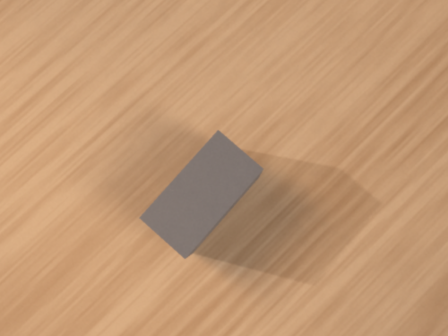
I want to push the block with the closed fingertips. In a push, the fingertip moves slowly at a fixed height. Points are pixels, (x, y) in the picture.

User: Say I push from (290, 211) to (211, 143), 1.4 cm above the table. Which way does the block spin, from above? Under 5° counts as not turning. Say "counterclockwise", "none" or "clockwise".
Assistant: counterclockwise
